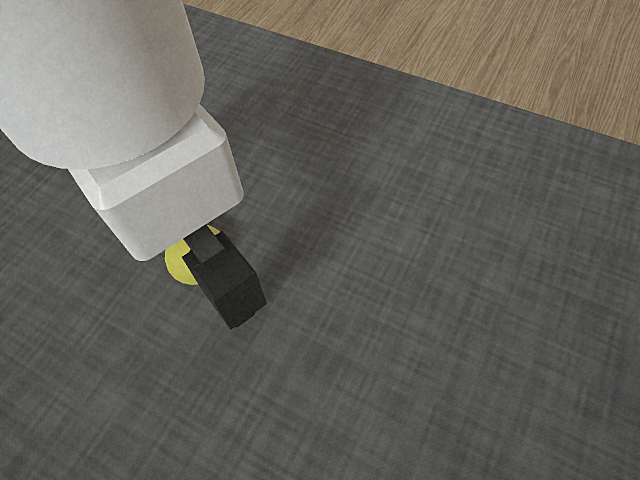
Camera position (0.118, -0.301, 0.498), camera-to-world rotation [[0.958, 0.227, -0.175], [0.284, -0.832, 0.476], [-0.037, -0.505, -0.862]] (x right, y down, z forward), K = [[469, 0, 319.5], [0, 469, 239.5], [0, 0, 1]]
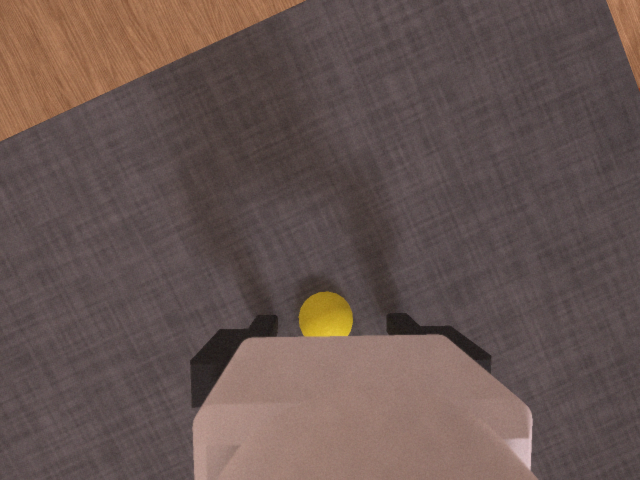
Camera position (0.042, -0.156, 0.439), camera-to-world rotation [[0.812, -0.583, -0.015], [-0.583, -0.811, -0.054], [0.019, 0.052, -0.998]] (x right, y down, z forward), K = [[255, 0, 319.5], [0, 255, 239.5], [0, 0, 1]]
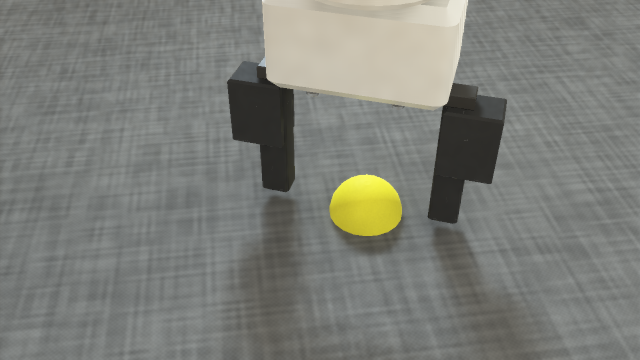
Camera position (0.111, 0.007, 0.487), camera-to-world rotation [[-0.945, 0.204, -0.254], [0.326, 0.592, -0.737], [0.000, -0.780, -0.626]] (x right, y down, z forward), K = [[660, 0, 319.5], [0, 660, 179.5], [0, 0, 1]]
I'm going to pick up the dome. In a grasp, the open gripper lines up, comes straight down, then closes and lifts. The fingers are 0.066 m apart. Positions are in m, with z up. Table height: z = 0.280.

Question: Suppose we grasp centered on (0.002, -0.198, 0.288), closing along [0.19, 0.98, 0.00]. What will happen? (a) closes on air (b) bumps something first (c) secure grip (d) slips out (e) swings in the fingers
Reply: d
